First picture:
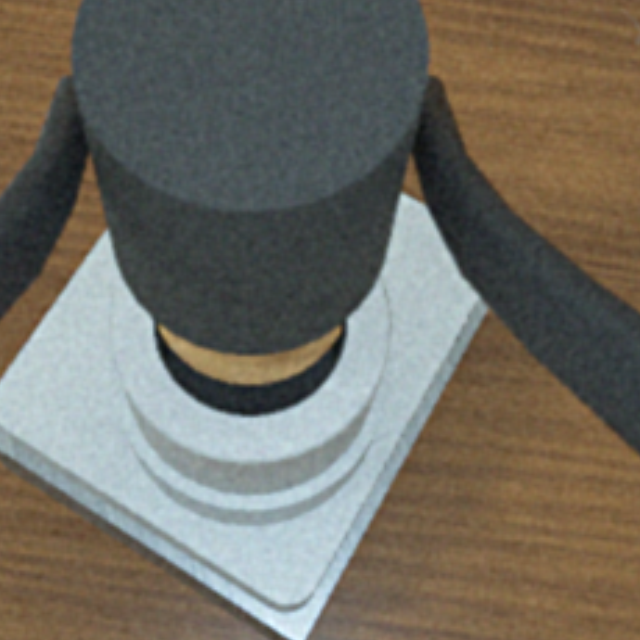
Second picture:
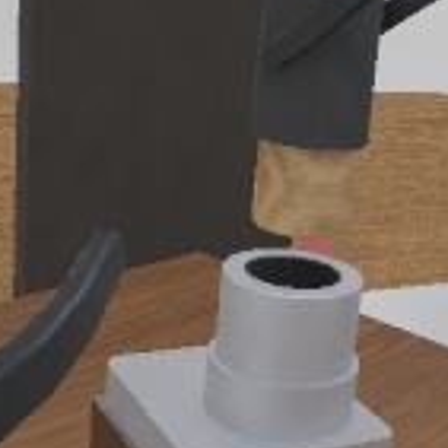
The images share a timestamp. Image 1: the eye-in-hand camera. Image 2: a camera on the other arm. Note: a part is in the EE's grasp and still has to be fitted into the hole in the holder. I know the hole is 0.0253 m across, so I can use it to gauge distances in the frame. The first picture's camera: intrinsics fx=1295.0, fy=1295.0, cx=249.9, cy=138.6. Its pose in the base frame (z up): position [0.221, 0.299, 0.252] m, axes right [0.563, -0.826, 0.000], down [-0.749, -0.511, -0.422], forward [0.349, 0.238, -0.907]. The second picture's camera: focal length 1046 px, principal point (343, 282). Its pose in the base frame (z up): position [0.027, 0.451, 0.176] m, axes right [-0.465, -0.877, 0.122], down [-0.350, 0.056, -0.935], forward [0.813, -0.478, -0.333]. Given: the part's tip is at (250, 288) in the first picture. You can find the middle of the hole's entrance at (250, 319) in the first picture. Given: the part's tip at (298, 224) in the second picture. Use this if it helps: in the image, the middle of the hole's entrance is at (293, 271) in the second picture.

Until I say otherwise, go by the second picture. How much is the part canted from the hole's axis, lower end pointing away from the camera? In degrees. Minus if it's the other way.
0
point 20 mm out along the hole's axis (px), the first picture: (250, 270)
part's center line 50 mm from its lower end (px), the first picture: (250, 112)
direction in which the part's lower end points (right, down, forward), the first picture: [0.00, 0.42, 0.91]
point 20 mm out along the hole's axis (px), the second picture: (301, 200)
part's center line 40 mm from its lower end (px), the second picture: (315, 73)
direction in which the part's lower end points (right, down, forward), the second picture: [-0.12, 0.94, 0.33]
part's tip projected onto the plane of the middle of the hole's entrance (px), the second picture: (293, 271)
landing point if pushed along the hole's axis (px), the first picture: (250, 319)
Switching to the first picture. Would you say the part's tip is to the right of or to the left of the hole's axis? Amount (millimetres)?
0.0 mm
